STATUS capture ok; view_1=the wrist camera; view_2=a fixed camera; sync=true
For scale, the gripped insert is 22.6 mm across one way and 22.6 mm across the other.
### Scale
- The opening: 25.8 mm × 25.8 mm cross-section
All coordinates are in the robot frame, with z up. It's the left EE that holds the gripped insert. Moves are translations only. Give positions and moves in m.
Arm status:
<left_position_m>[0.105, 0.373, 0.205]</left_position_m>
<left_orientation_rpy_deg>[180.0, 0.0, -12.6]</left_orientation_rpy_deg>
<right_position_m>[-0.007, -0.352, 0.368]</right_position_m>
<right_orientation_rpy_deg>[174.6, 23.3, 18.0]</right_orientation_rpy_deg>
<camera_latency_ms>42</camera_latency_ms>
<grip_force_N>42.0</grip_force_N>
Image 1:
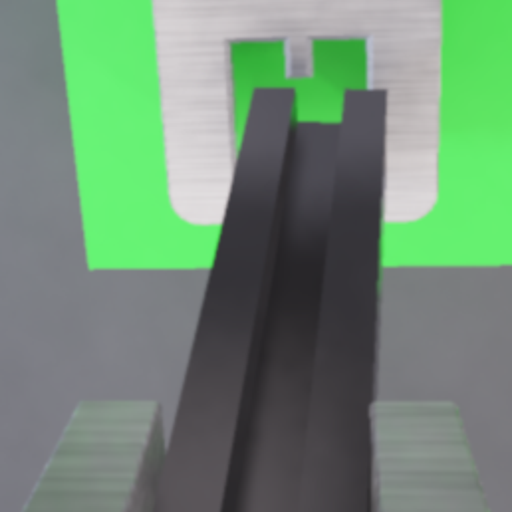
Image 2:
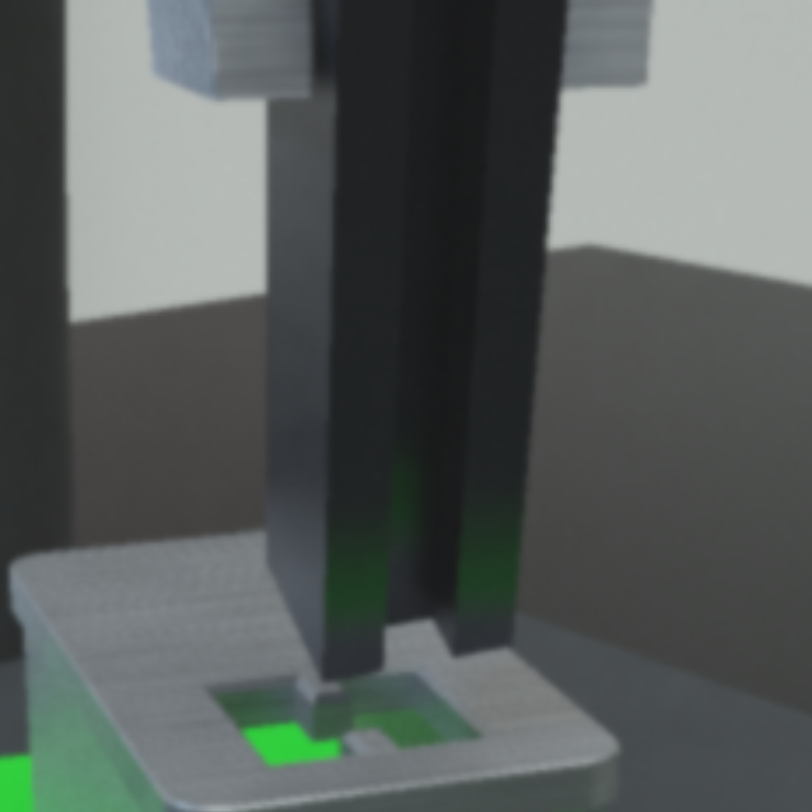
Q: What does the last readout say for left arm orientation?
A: [180.0, 0.0, -12.6]

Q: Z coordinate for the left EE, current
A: 0.205
